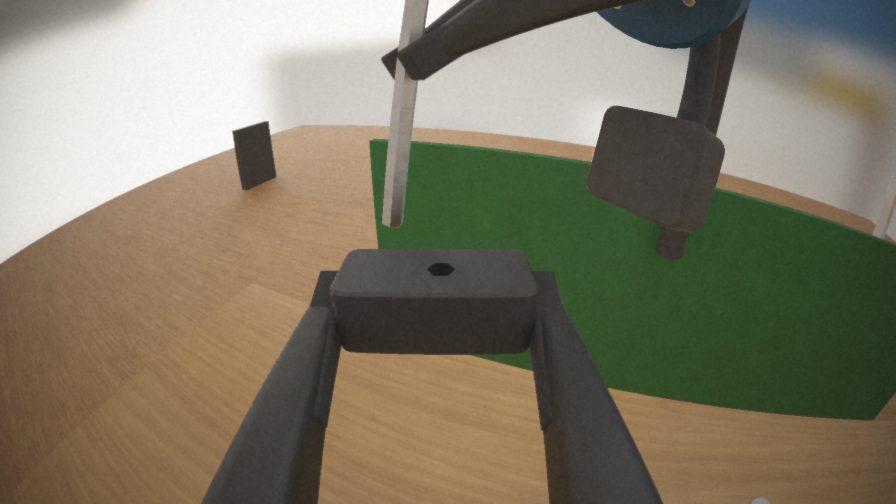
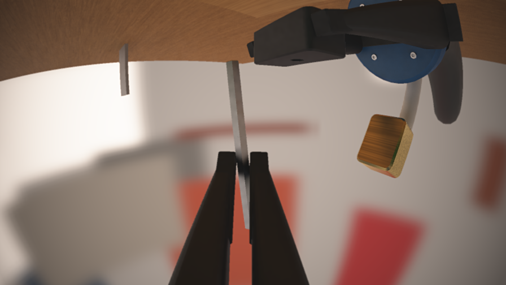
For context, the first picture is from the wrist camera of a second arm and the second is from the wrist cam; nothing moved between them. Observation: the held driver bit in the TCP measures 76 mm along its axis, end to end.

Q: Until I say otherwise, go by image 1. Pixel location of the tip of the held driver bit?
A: (392, 223)

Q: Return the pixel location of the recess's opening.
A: (441, 269)

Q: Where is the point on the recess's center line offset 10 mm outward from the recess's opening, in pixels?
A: (440, 226)

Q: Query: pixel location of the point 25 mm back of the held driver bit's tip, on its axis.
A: (400, 134)

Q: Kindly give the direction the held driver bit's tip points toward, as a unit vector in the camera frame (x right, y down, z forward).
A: [-0.14, 0.86, 0.49]

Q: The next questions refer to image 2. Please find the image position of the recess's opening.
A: (297, 60)

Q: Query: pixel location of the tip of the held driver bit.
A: (232, 61)

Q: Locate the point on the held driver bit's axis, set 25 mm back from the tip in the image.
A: (238, 119)

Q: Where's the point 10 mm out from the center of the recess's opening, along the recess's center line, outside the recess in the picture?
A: (297, 83)

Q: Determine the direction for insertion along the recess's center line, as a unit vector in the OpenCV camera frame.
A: [-0.01, -0.97, -0.23]

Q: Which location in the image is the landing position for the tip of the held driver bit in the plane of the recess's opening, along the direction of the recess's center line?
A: (232, 60)

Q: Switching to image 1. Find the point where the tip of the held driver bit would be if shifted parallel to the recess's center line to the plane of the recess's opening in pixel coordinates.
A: (392, 225)

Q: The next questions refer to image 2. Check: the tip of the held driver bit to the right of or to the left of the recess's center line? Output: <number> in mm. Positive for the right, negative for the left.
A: -28

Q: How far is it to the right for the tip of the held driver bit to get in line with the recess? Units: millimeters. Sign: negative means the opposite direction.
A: 28

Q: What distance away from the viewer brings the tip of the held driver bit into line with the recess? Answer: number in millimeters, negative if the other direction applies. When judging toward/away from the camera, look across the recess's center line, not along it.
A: -1

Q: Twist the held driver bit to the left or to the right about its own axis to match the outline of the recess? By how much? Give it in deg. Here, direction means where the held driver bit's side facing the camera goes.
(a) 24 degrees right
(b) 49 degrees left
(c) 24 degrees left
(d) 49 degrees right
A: a

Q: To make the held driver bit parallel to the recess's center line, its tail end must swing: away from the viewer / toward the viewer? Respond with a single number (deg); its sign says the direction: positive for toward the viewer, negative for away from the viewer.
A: -6

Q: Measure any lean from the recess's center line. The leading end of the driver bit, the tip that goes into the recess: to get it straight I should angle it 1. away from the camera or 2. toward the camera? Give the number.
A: 2

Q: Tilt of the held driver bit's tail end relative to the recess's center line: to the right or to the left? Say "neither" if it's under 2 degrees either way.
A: Right

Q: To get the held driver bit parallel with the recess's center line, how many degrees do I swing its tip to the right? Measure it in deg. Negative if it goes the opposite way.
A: 6

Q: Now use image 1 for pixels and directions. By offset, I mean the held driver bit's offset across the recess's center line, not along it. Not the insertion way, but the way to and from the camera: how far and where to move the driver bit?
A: 25 mm closer to the camera

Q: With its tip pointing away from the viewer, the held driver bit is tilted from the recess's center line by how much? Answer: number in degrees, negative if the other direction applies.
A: 3

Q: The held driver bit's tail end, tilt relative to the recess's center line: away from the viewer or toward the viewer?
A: Toward
